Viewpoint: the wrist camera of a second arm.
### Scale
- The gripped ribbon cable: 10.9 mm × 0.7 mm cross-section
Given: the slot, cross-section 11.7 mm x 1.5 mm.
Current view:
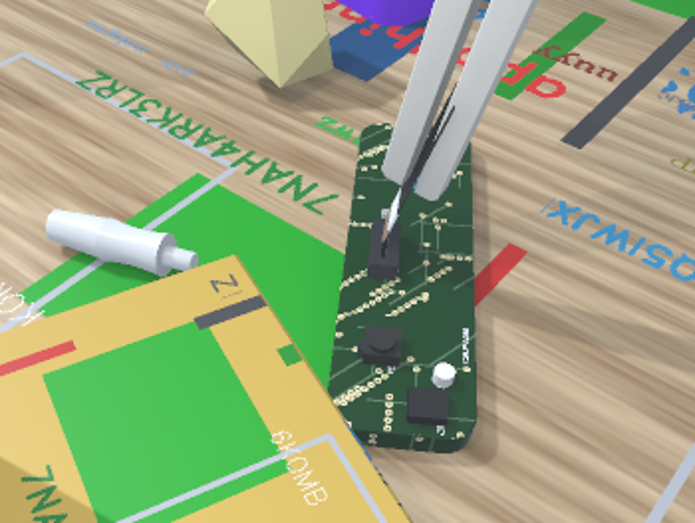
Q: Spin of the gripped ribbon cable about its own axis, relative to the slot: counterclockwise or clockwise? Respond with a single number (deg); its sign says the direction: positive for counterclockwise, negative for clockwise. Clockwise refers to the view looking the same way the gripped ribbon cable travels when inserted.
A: -4
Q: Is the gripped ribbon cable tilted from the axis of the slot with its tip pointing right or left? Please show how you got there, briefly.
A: Tip at (385, 228)
30 mm back along its center line: (432, 138)
If it were straight, that would be at (397, 128)
The difference has a component of 36.2 px right
At about 4.17 px/mm, that's 36.2 / 4.17 = 8.7 mm
Its top leans asin(8.7 / 30) = 17° that way, so its tip points left
Answer: Left
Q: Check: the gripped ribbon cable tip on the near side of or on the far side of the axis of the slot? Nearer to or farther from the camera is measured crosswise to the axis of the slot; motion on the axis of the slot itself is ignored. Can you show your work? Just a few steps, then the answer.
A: Tip at (385, 228), slot at (385, 242)
Gap along the axis ≈ 1.9 mm
Pushed straight in, it lands at (384, 233)
Its miss has a component of 8.6 px to the far side
Scale that way ≈ 2.41 px/mm
Offset = 8.6 / 2.41 = 3.6 mm
Answer: Far side
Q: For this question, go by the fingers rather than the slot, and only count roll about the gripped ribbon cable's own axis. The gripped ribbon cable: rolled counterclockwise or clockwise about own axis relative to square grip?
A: Counterclockwise
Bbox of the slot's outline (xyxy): [381, 228, 388, 257]
